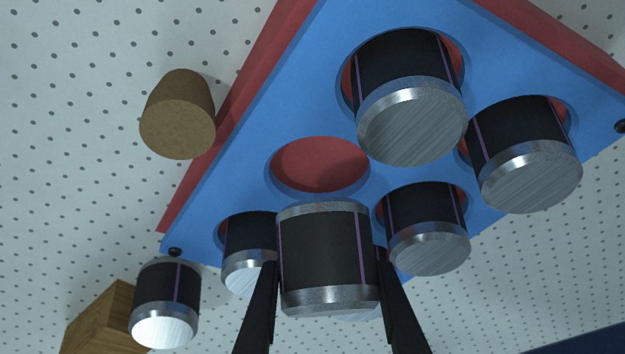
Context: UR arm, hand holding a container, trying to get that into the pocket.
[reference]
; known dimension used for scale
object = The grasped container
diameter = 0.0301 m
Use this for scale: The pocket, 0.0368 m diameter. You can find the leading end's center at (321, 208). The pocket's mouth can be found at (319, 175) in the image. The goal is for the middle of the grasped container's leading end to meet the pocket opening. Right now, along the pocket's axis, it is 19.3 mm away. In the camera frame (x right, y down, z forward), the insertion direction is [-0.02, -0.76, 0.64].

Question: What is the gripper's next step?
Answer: Tilt the container's back end 3° left and 21° towards the camera, pivoting on its leading end. Move the container 6.2 mm away from the camera. Then push it straight in.
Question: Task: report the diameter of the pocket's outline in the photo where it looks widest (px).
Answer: 103
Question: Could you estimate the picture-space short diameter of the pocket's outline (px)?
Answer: 66
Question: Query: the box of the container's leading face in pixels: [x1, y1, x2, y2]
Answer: [281, 197, 361, 218]
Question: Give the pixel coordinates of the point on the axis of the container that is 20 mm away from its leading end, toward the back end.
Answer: (327, 270)
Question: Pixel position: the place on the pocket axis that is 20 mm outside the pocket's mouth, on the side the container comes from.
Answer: (321, 221)
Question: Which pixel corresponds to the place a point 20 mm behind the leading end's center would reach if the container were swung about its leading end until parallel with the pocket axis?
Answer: (323, 262)
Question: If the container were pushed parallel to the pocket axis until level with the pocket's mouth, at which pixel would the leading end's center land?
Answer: (320, 164)
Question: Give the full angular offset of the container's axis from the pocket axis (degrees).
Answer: 22
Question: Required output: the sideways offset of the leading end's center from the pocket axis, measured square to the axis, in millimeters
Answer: 6.2
